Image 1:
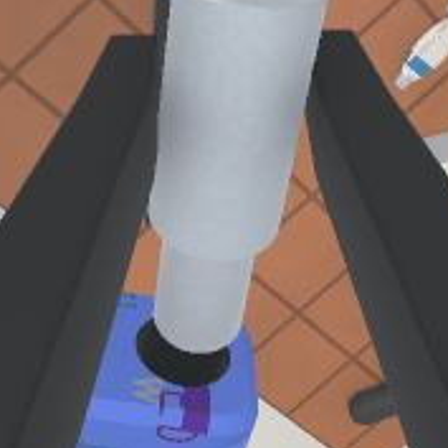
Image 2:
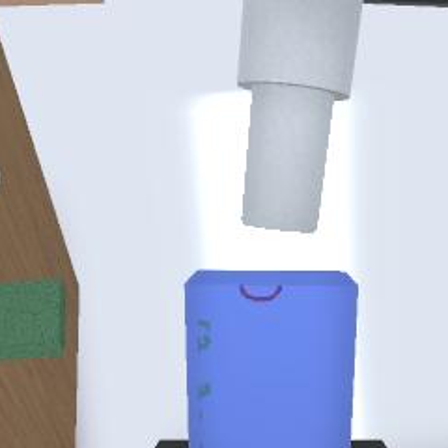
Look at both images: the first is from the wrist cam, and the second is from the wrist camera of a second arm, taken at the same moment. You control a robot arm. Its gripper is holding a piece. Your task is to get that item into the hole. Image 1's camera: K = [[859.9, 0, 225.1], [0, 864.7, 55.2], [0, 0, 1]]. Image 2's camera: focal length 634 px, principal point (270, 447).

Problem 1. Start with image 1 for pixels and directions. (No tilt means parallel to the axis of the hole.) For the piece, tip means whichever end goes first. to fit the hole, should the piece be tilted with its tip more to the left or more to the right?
left

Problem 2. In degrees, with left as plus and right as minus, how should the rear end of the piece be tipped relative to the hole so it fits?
-5°

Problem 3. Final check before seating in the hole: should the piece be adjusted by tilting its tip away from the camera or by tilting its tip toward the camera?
It should be adjusted by tilting its tip 7° toward the camera.

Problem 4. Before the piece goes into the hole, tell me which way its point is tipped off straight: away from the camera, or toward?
Away

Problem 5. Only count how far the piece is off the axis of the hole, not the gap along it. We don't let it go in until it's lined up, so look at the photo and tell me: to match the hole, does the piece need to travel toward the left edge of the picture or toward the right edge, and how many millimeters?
Toward the left edge, 0.7 mm

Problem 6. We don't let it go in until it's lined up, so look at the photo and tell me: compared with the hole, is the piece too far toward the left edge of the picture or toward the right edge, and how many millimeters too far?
Toward the right edge, 0.7 mm

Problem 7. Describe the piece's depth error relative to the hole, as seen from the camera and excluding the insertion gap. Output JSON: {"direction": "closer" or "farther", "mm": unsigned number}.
{"direction": "closer", "mm": 0.8}
